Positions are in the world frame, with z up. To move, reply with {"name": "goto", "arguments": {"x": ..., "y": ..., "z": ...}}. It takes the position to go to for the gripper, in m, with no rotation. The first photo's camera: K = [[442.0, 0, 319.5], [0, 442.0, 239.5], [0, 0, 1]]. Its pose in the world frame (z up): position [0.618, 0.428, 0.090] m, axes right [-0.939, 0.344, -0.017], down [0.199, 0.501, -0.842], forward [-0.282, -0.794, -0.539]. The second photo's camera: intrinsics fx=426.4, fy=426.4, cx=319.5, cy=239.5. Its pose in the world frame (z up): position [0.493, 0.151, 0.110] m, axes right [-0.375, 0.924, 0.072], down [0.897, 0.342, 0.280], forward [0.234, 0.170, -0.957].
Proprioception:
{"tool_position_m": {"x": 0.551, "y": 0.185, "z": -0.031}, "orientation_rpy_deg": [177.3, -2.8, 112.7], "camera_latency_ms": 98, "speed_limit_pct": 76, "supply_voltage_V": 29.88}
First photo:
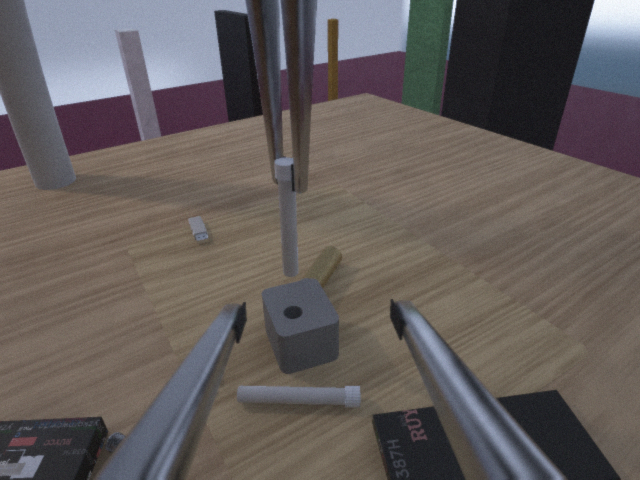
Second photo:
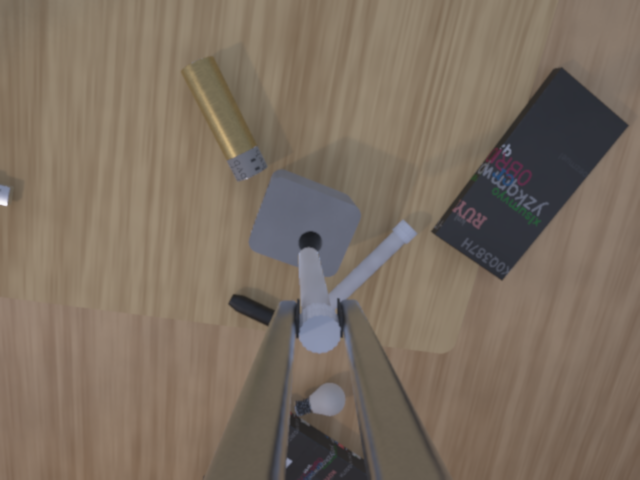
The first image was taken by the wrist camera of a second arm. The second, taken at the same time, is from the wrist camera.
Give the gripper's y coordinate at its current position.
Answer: 0.185 m
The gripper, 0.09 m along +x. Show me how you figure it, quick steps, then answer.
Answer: Now at {"x": 0.551, "y": 0.185, "z": -0.031}
Move by {"x": 0.090, "y": 0.000, "z": 0.000}
x: 0.551 + 0.090 = 0.641
y: 0.185 + 0.000 = 0.185
z: -0.031 + 0.000 = -0.031
=> {"name": "goto", "arguments": {"x": 0.641, "y": 0.185, "z": -0.031}}
